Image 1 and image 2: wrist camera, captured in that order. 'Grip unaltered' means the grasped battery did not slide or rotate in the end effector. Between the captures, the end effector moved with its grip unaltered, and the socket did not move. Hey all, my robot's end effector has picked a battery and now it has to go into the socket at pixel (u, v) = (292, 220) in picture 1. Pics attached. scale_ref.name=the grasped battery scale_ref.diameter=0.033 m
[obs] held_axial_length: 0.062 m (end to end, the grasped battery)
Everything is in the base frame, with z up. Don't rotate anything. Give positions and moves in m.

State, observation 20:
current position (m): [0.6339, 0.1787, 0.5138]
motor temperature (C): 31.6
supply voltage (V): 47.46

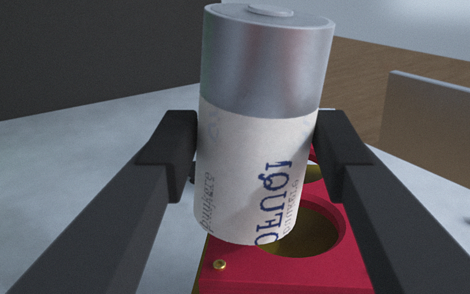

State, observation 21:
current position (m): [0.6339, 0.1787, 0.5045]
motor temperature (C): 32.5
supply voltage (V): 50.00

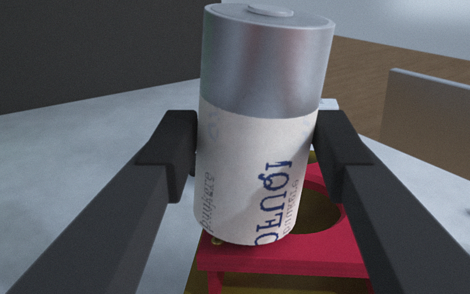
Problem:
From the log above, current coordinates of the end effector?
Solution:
[0.6339, 0.1787, 0.5045]
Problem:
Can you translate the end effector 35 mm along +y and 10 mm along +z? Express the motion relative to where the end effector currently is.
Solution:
[0.0000, 0.0350, 0.0100]
